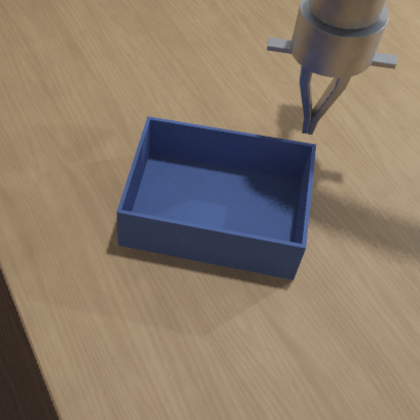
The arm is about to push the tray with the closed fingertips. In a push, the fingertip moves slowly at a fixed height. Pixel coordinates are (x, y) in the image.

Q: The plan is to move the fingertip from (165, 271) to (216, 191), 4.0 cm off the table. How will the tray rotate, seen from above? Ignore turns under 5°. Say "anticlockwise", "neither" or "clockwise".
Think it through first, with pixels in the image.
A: In the image, it goes mostly up.
The center of mass is at (216, 199). Projected to the push's height, it's at (218, 188).
The push's line passes through the center of mass.
Pushing up, through the center of mass, slides it with almost no turn.
Answer: neither
